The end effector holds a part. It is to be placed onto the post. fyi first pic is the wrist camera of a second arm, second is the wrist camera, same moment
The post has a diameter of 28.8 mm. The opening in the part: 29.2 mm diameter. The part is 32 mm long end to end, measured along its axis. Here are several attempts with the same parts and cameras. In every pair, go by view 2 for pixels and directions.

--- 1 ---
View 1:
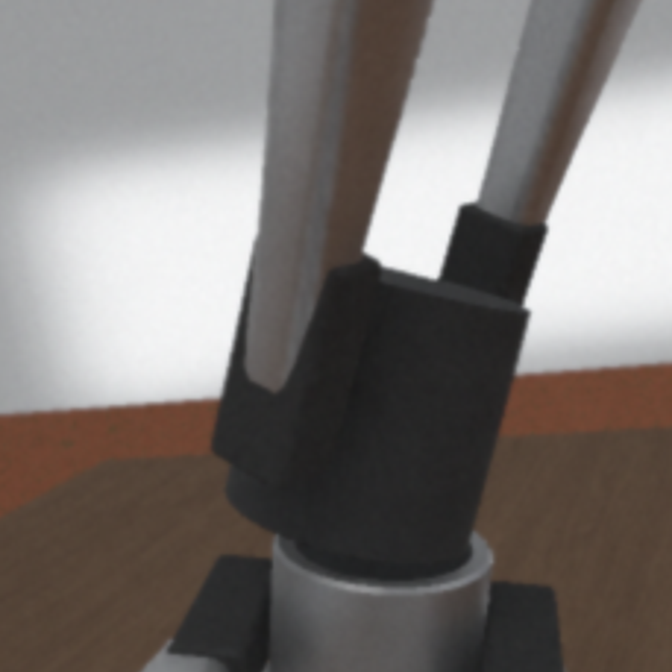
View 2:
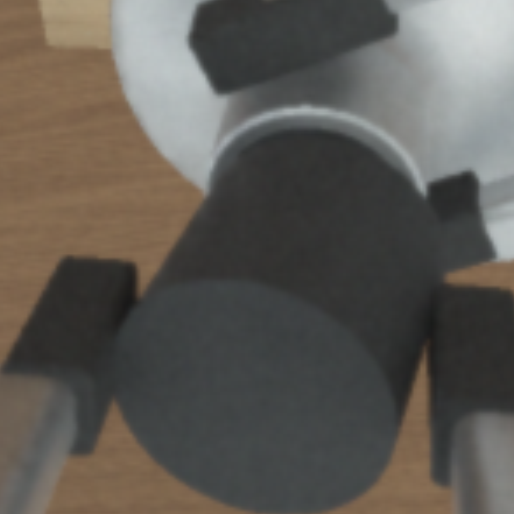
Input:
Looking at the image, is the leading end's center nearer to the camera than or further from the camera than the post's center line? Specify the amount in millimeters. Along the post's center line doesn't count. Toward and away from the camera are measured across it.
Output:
further, 4 mm
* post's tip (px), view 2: (313, 202)
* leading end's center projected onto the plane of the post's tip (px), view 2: (325, 232)
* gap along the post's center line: 3 mm

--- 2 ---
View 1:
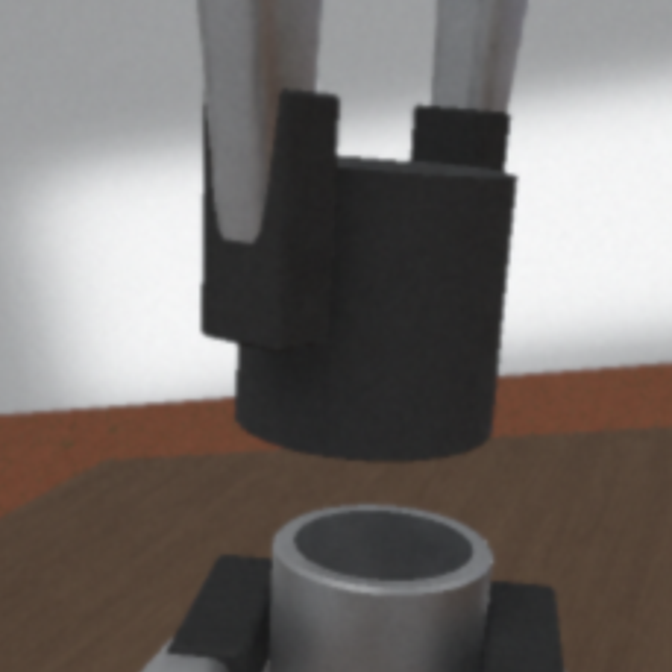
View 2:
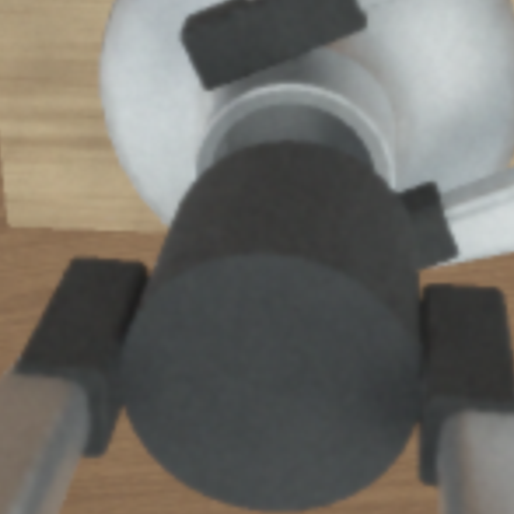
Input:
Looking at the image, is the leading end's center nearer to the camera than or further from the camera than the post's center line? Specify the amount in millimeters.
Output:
further, 3 mm
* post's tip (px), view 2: (292, 182)
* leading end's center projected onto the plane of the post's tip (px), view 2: (301, 204)
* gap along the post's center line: 16 mm

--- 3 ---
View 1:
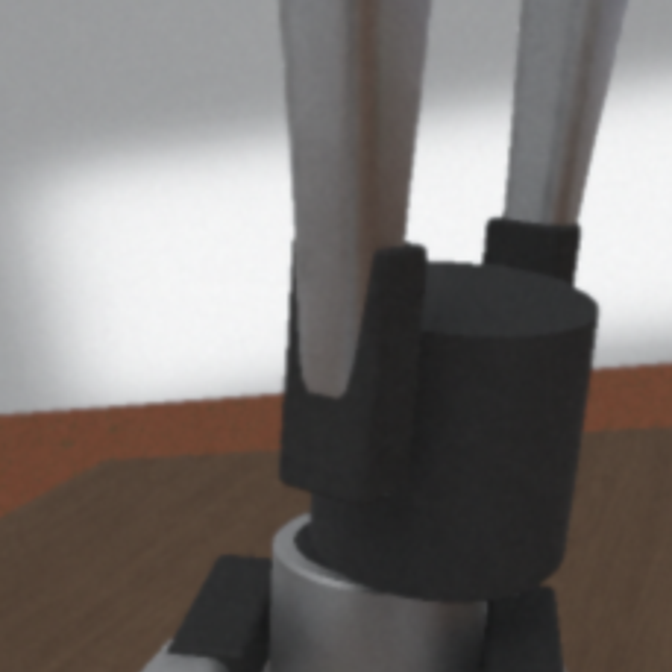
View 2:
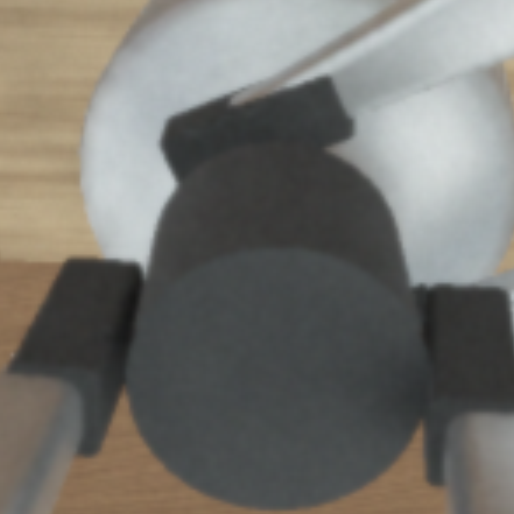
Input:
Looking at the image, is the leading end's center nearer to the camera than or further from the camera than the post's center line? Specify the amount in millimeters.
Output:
nearer, 8 mm
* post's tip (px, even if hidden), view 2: (276, 297)
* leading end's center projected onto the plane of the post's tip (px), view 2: (278, 246)
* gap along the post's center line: 3 mm

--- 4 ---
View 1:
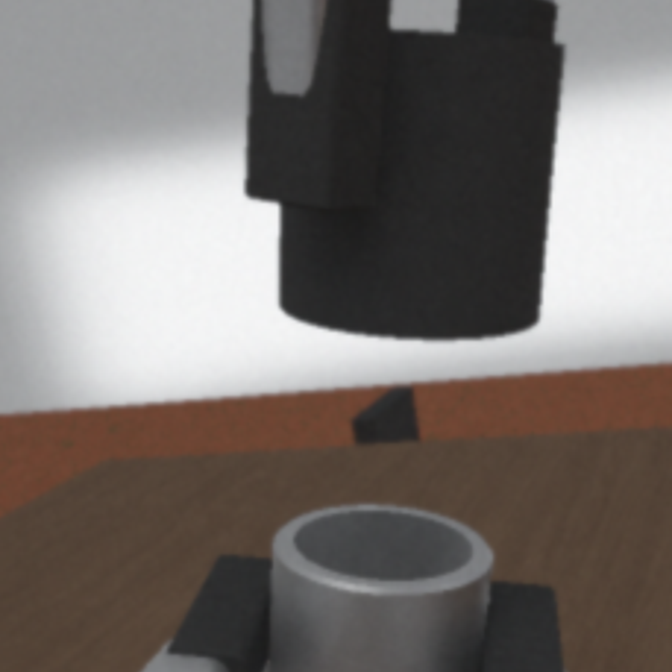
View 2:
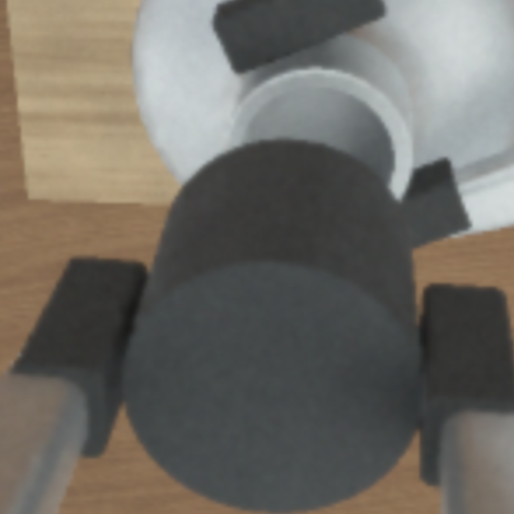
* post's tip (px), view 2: (317, 159)
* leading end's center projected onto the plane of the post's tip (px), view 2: (303, 158)
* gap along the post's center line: 30 mm

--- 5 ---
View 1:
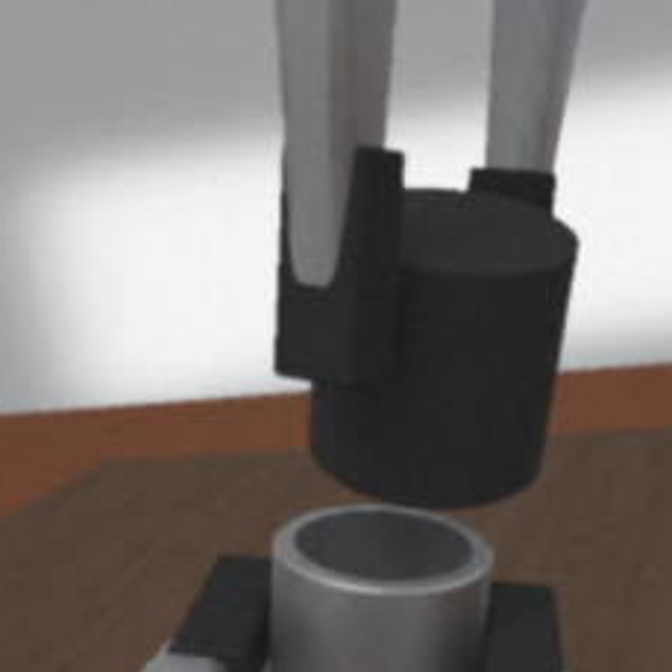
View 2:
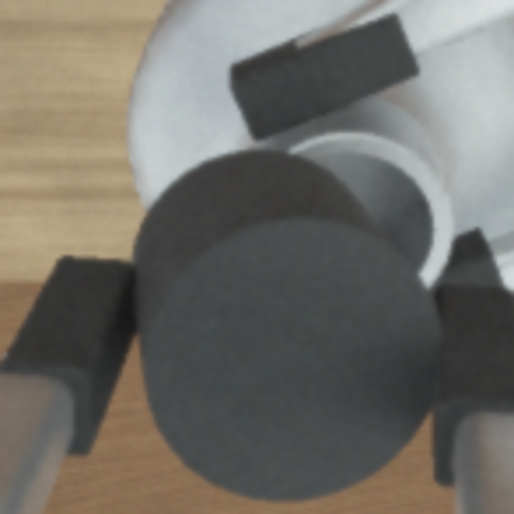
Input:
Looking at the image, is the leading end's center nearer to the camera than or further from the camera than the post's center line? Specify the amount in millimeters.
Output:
further, 1 mm
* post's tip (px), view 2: (348, 232)
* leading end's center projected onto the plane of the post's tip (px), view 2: (258, 237)
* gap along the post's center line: 10 mm

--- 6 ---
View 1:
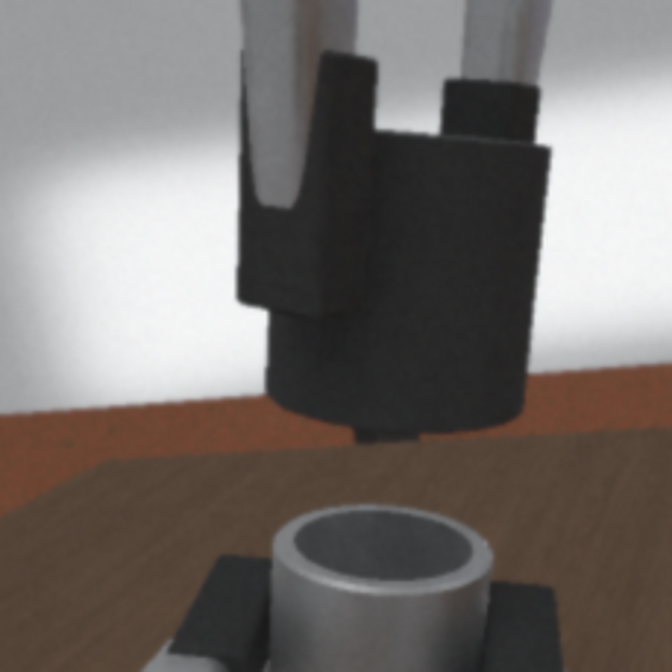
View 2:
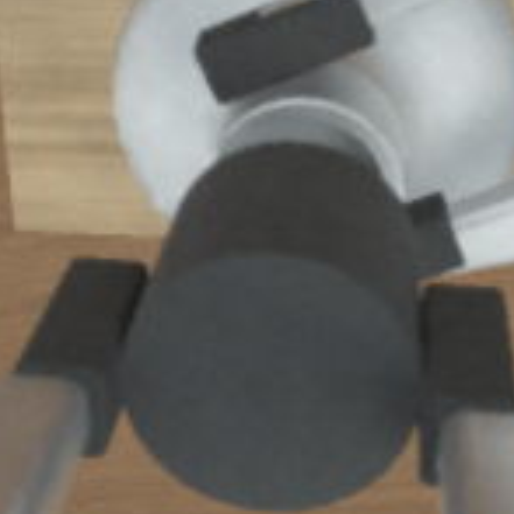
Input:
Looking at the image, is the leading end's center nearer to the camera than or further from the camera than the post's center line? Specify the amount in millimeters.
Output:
0 mm
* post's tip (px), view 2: (303, 193)
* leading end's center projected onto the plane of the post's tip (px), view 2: (303, 193)
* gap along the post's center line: 20 mm
